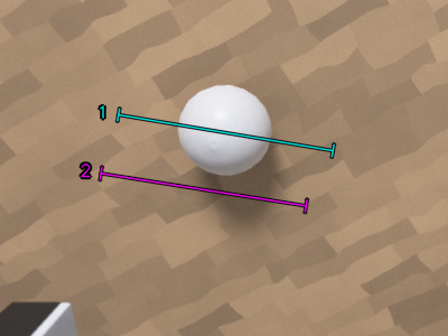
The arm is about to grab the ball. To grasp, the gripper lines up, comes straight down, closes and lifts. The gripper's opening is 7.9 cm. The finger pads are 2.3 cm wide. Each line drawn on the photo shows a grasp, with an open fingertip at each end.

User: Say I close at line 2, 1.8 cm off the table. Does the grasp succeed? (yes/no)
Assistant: no
